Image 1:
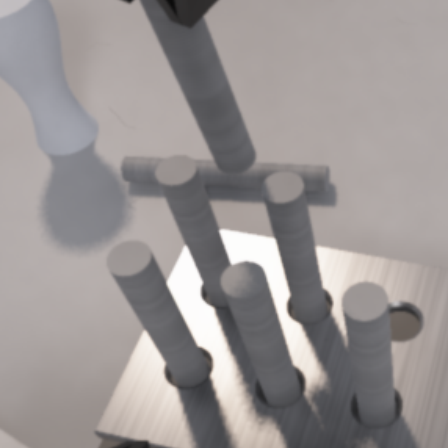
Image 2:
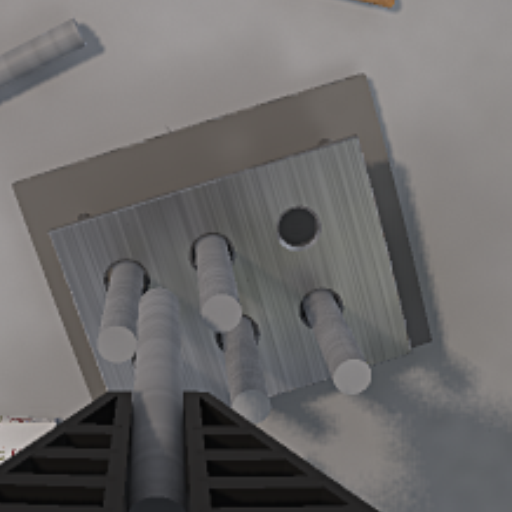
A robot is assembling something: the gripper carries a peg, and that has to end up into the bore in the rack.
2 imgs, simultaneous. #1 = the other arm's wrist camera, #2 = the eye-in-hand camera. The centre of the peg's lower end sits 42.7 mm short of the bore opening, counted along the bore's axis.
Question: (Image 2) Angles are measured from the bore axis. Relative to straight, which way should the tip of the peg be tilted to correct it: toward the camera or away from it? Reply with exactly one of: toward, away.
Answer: away
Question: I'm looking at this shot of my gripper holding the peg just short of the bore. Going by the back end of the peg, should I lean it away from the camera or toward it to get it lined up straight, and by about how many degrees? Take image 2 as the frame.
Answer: Toward the camera, 6.3°
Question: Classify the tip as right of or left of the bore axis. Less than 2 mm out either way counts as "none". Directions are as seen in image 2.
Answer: Left
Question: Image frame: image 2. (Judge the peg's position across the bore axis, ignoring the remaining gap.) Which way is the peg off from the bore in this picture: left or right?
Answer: left
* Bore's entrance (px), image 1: x=399, y=321
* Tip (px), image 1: x=236, y=158
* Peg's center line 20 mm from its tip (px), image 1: x=206, y=87
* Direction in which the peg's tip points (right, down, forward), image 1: [0.08, 0.46, 0.89]
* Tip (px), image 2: x=159, y=306
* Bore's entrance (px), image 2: x=298, y=228
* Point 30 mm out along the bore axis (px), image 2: x=317, y=263
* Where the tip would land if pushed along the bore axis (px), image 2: x=161, y=248
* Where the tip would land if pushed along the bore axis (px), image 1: x=271, y=278
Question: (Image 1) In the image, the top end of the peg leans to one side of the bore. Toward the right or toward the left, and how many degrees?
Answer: Toward the left, 3.9°
